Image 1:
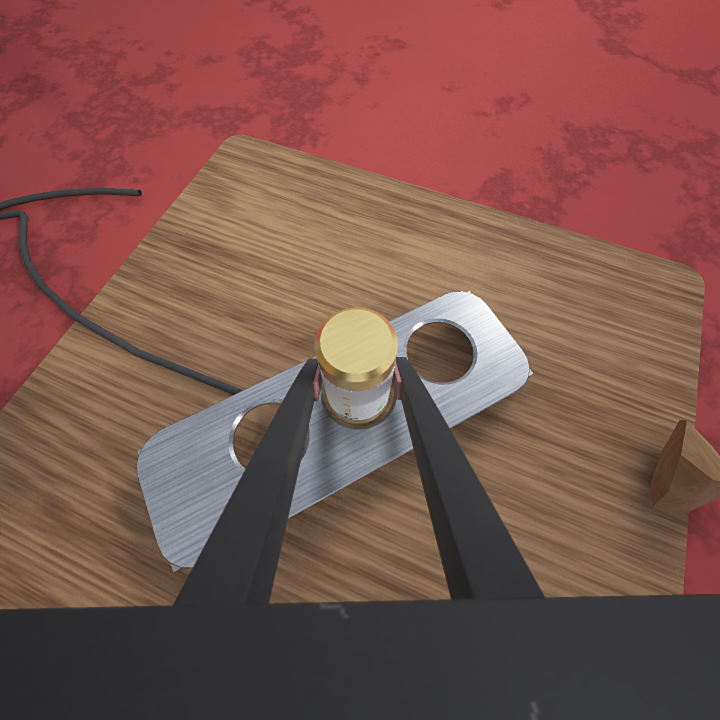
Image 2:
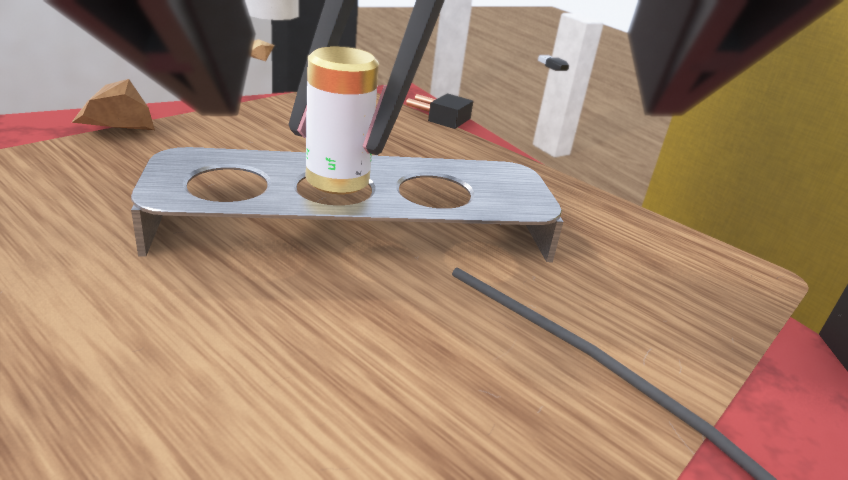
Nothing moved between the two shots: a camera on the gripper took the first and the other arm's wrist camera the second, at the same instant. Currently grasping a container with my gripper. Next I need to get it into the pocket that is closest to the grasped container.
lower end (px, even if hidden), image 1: (358, 395)
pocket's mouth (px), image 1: (358, 391)
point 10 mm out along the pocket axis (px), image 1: (358, 383)
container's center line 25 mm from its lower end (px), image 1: (357, 374)
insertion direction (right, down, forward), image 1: [0.00, 0.41, 0.91]
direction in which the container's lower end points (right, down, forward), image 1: [0.01, 0.41, 0.91]
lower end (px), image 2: (337, 181)
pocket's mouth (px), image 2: (334, 185)
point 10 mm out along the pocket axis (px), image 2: (335, 164)
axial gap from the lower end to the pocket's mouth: 1.1 mm
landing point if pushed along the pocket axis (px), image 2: (337, 184)
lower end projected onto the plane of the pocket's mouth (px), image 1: (358, 396)

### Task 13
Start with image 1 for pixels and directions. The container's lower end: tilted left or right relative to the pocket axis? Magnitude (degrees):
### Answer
0 degrees

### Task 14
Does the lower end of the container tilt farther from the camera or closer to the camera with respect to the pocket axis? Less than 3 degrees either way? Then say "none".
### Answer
none

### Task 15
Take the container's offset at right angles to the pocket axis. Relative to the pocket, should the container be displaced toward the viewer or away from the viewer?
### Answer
Away from the viewer

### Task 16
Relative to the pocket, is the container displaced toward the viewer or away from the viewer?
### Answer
Toward the viewer

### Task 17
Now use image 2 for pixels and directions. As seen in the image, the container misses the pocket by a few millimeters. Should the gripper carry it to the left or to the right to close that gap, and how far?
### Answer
To the left, 1.2 mm

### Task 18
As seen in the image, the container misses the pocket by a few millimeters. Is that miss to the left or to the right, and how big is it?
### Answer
To the right, 1.2 mm
